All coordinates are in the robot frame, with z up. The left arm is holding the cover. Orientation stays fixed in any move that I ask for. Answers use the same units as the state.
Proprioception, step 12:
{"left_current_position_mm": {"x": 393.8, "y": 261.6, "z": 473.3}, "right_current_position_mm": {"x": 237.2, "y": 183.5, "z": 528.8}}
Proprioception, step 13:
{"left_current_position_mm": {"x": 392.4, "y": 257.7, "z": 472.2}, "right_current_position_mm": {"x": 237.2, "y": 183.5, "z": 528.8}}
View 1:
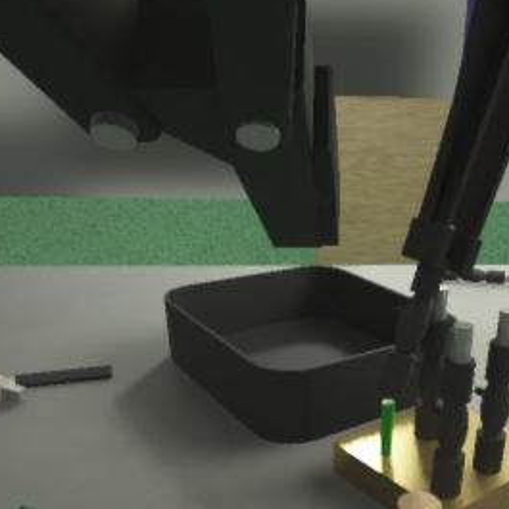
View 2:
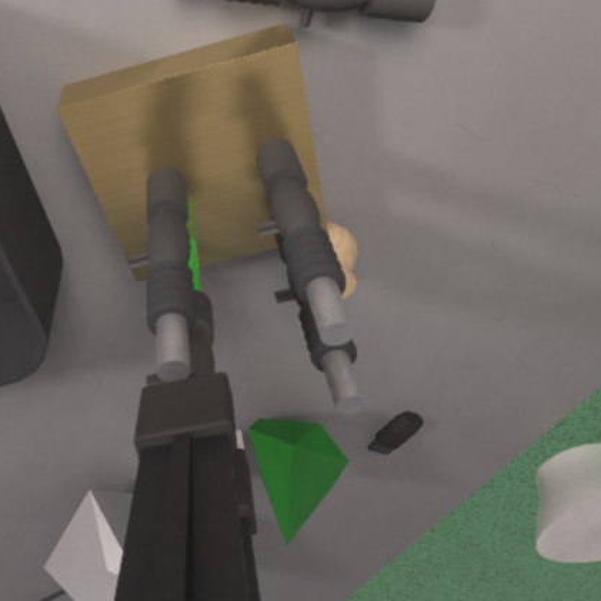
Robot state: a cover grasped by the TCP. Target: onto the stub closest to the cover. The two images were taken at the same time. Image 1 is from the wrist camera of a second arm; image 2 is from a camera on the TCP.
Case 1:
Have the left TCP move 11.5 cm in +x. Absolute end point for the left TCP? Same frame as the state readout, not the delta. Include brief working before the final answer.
Now at {"x": 392.4, "y": 257.7, "z": 472.2}
Move by {"x": 115.0, "y": 0.0, "z": 0.0}
x: 392.4 + 115.0 = 507.4
y: 257.7 + 0.0 = 257.7
z: 472.2 + 0.0 = 472.2
Answer: {"x": 507.4, "y": 257.7, "z": 472.2}
